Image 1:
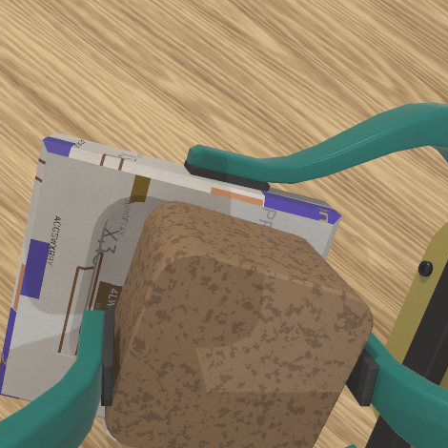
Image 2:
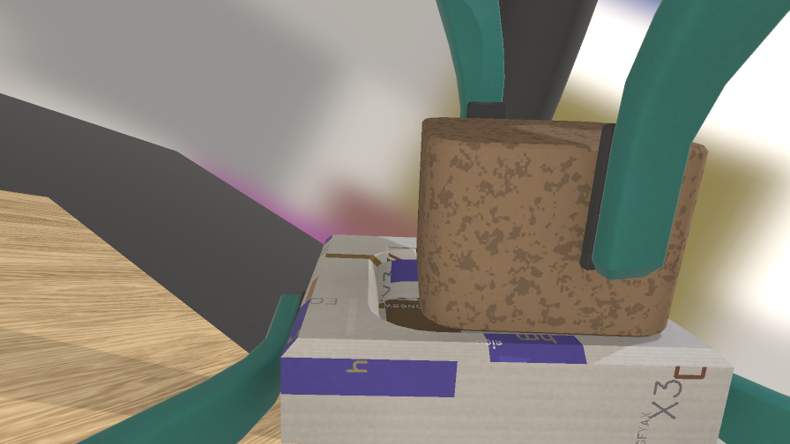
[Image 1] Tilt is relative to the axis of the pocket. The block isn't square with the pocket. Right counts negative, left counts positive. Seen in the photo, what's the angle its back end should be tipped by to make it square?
5°
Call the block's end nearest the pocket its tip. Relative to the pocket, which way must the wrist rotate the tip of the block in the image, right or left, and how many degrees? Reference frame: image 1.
Right, 5 degrees
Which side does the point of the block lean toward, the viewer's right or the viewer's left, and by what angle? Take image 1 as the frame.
The viewer's left, 5°
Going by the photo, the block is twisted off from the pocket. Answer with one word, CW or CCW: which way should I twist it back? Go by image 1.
CCW
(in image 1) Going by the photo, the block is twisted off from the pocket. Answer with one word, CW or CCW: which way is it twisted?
CW
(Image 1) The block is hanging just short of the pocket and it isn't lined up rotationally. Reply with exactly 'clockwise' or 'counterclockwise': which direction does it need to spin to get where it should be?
counterclockwise
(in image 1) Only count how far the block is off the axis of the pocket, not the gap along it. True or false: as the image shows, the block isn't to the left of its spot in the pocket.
True
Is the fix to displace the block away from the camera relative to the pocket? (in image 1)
Yes
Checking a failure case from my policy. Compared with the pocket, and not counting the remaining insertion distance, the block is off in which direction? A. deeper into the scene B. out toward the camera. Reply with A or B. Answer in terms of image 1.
B
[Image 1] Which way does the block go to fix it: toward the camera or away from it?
Away from the camera, 3 mm.
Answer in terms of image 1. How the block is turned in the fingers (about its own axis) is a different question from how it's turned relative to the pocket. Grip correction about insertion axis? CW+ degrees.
-15°
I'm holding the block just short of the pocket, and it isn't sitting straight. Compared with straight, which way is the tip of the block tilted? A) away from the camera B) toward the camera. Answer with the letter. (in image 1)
B
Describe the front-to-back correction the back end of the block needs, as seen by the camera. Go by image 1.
Leaning toward the camera
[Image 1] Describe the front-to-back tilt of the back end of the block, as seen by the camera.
Leaning away from the camera
